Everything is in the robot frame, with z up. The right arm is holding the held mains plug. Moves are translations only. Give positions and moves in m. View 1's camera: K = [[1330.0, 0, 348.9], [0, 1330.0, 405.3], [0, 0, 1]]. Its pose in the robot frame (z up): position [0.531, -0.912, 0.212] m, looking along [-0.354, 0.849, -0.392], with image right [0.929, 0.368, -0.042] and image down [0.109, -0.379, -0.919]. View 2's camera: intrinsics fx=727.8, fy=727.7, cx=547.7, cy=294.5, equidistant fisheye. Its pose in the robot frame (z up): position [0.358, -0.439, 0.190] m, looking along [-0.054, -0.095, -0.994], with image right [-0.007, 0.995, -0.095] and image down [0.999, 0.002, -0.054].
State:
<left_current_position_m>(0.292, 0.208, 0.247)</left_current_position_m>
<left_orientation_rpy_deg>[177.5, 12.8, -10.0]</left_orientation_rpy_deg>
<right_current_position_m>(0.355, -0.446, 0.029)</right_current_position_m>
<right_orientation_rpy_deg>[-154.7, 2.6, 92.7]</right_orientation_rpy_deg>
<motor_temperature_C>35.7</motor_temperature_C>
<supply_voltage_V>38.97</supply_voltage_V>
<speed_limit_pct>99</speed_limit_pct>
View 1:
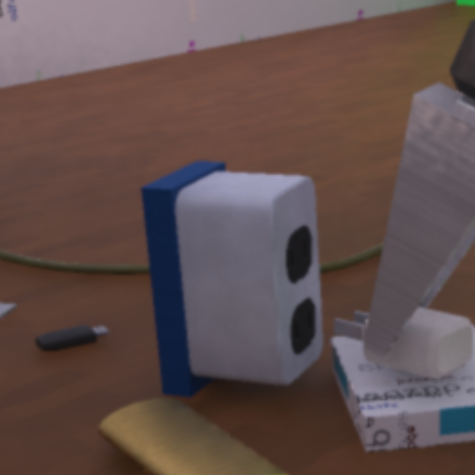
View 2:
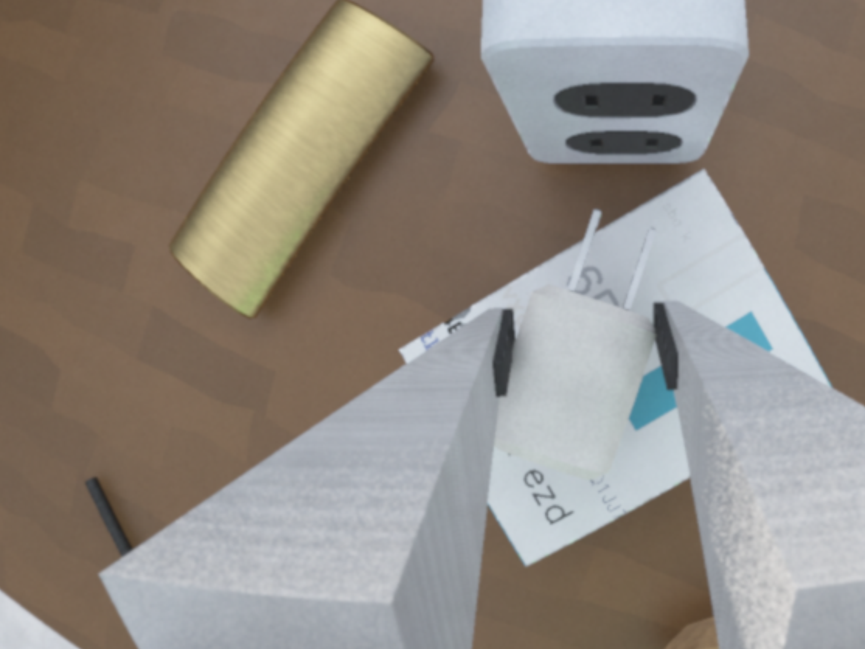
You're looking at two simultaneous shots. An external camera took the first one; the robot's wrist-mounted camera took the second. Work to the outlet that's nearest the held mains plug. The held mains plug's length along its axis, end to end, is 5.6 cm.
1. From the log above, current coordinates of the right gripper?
(0.355, -0.446, 0.029)
